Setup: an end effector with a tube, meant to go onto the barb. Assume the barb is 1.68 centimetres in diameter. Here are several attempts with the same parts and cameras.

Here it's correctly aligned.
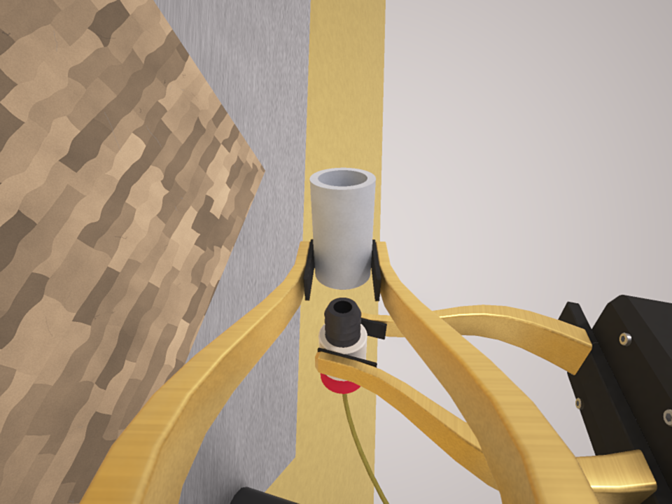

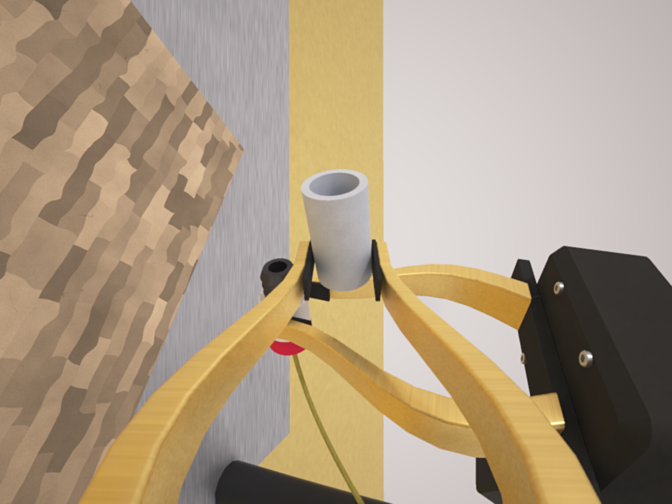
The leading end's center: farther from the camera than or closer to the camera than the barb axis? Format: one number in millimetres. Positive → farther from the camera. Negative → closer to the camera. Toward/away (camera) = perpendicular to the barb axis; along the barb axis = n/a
-11.1

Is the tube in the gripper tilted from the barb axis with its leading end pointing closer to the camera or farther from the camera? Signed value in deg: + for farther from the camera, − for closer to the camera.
+3

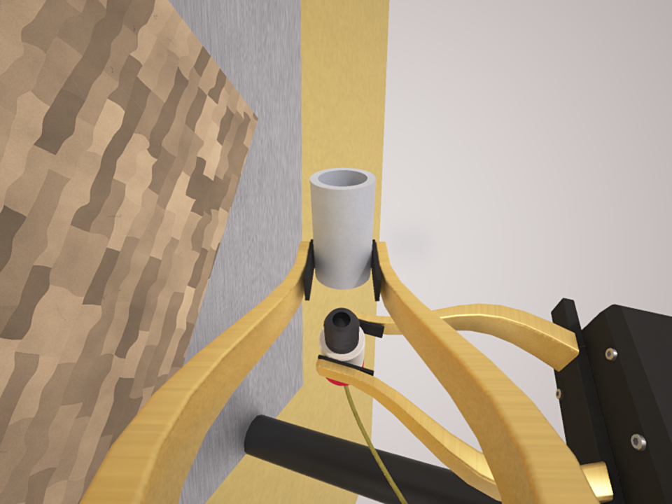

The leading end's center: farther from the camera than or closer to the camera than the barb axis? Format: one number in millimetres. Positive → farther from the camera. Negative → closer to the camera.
+5.9

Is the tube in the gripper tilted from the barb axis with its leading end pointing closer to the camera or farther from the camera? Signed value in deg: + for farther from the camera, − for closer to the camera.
-13

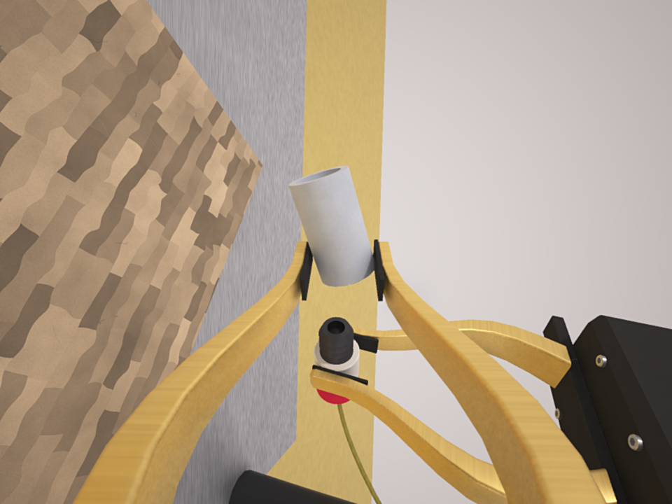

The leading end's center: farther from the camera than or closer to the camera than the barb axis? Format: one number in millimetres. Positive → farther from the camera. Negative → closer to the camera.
-0.1

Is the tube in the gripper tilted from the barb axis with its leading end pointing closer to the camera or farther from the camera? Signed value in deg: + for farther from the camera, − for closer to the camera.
-14
